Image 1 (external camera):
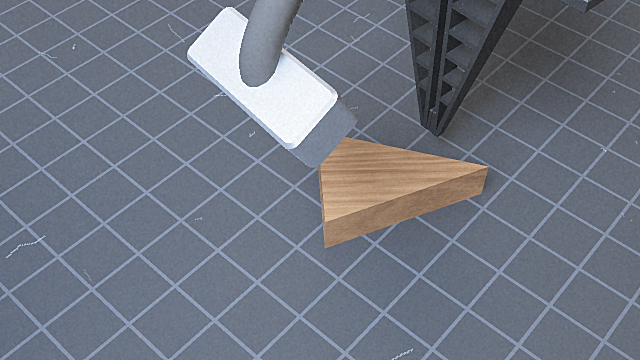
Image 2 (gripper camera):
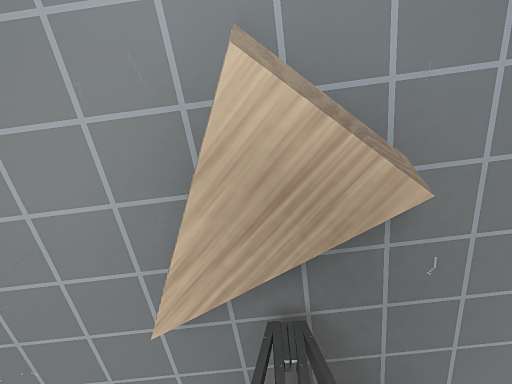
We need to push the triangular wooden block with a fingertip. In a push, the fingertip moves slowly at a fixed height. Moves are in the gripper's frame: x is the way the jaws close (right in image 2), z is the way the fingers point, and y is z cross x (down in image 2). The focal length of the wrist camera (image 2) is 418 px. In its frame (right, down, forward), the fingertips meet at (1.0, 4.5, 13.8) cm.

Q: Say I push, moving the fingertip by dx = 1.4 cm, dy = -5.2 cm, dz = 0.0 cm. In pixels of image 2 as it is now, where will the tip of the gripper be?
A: (345, 191)

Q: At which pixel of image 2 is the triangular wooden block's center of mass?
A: (263, 191)

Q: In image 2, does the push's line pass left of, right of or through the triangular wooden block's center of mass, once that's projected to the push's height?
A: Right of it

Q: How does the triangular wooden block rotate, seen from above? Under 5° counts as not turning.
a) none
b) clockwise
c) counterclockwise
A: c
